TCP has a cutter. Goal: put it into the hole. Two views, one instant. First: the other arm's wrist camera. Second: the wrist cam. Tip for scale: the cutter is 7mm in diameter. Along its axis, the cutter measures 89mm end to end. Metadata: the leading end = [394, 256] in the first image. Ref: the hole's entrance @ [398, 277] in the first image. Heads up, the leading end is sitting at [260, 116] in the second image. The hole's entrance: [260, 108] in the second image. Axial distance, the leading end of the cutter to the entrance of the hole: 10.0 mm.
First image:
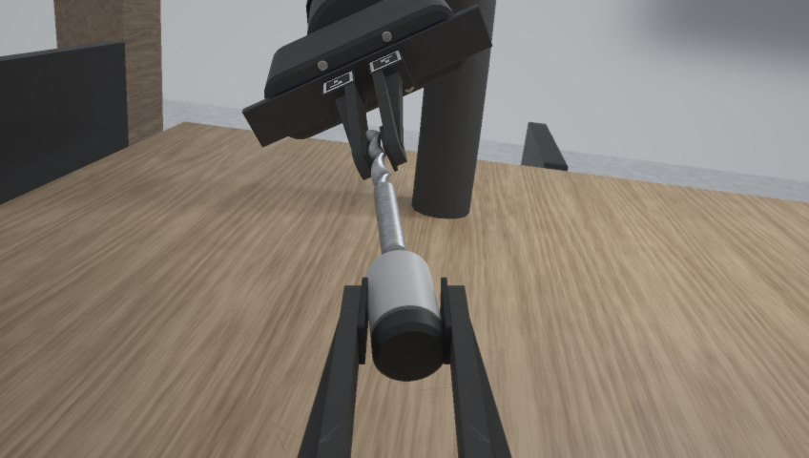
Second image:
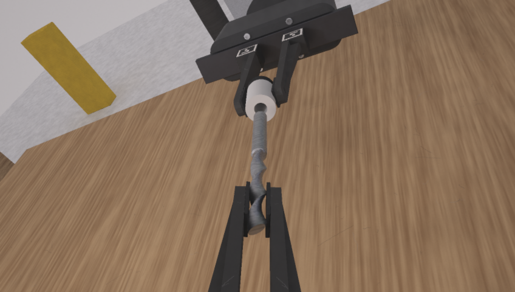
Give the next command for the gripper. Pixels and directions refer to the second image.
It's lined up and straight, so guide it straight in.
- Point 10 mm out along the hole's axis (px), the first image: [394, 257]
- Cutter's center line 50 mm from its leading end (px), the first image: [381, 177]
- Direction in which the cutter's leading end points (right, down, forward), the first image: [0.10, 0.49, -0.86]
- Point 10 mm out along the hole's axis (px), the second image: [260, 116]
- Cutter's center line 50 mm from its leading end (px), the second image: [258, 167]
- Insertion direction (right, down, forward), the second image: [0.02, -0.49, 0.87]
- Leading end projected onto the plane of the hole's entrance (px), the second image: [260, 108]
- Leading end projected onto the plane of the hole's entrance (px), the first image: [398, 277]
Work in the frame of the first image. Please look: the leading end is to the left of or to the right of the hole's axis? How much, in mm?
Right, 0.1 mm
